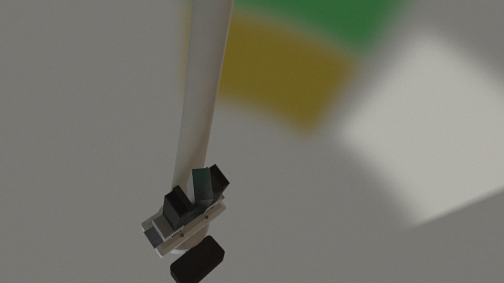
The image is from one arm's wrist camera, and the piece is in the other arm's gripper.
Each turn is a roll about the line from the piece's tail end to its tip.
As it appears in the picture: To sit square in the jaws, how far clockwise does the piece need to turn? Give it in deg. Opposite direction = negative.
-29.2

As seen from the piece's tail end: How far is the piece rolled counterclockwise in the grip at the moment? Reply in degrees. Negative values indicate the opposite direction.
+29.2
